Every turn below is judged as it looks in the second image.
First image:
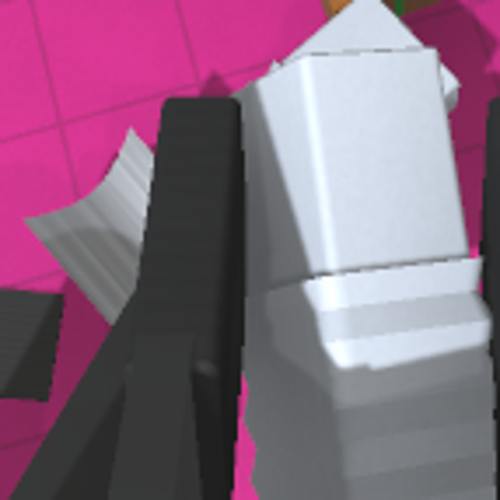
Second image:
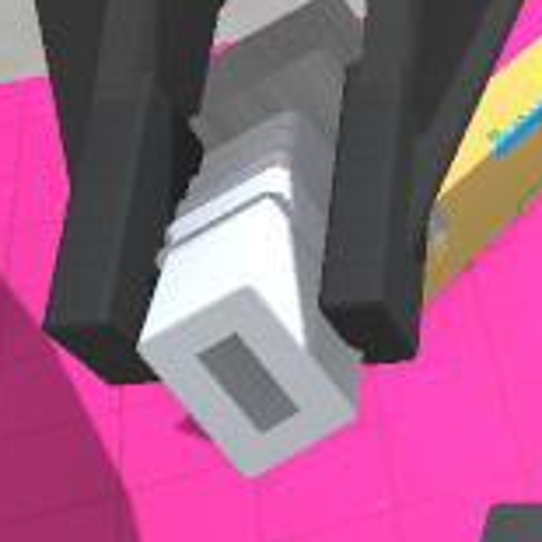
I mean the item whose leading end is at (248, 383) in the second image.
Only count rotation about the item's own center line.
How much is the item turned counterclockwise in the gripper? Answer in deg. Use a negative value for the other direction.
25
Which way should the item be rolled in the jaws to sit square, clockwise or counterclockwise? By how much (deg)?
25° clockwise
